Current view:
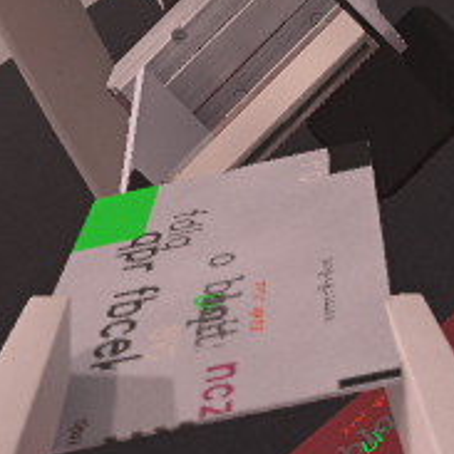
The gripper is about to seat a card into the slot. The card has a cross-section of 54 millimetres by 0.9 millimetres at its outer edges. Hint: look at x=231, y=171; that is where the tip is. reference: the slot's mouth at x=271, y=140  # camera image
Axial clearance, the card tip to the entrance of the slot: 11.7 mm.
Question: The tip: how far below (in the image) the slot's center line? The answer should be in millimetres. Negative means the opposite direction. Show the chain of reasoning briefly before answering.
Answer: Tip at x=231, y=171, slot at x=271, y=140
Gap along the axis ≈ 11.7 mm
Pushed straight in, it lands at x=230, y=155
Its miss has a component of 14.8 px down in the image
Scale that way ≈ 4.93 px/mm
Offset = 14.8 / 4.93 = 3.0 mm
Answer: 3.0
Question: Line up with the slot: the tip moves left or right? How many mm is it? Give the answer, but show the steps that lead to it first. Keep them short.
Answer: Tip at x=231, y=171, slot at x=271, y=140
Gap along the axis ≈ 11.7 mm
Pushed straight in, it lands at x=230, y=155
Its miss has a component of 41.1 px left
Scale that way ≈ 4.96 px/mm
Offset = 41.1 / 4.96 = 8.3 mm
Answer: 8.3 mm right
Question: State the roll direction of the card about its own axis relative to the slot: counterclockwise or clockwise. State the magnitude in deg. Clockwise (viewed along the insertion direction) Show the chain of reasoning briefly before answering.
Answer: Across its tip, its midline runs from x=103, y=199 to x=361, y=142
Matched to the slot, that would run from x=138, y=259 to x=326, y=80
So it's rolled about 31° clockwise
Answer: 31 deg clockwise
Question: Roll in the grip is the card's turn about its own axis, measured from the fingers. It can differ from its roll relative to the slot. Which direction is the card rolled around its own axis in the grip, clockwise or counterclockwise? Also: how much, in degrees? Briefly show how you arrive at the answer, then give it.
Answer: Across its tip, its midline runs from x=103, y=199 to x=361, y=142
Square in the fingers, that would run from x=98, y=168 to x=365, y=173
So it's rolled about 14° counterclockwise
Answer: 14 deg counterclockwise
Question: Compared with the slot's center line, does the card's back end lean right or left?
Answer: left
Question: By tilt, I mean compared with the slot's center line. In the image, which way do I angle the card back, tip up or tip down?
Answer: Tip down
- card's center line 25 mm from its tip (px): x=222, y=223
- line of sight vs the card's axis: 21 deg
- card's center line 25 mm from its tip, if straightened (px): x=233, y=211
